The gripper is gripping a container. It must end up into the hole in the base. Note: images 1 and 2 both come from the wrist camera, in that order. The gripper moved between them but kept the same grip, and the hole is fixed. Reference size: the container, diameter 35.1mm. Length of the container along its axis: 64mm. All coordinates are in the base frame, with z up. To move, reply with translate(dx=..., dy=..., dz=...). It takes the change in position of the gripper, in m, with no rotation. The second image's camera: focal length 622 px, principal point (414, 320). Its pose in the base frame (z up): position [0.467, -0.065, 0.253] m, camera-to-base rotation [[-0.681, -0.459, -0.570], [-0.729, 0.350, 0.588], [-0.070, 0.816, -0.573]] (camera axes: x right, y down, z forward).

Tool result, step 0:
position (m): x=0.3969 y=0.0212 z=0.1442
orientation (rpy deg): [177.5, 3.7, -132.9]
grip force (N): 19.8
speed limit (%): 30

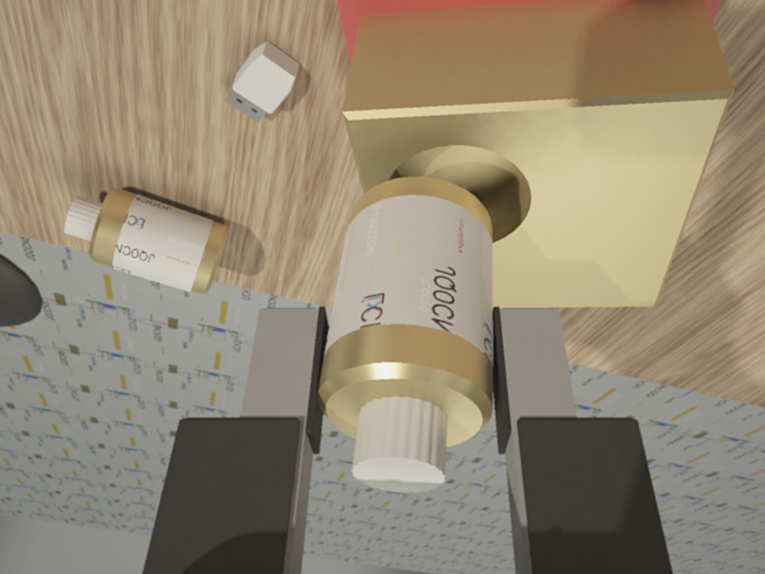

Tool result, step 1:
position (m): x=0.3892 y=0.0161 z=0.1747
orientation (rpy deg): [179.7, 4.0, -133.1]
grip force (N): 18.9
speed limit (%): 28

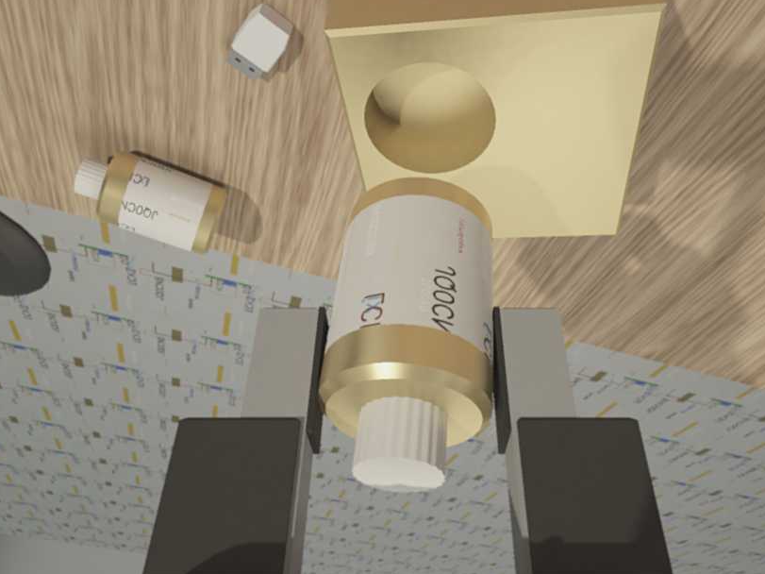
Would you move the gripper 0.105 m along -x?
translate(dx=-0.1050, dy=0.0000, dz=0.0000)
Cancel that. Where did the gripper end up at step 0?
x=0.3969 y=0.0212 z=0.1442
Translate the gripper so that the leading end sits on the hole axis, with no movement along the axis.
translate(dx=0.0003, dy=-0.0002, dz=0.0000)
